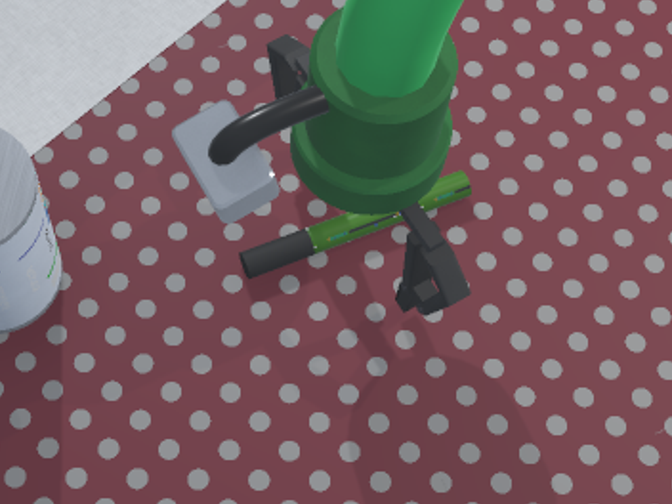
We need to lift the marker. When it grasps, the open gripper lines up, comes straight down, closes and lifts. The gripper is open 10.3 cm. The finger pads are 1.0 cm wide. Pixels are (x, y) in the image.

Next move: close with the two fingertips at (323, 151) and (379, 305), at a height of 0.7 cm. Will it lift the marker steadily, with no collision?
Yes.
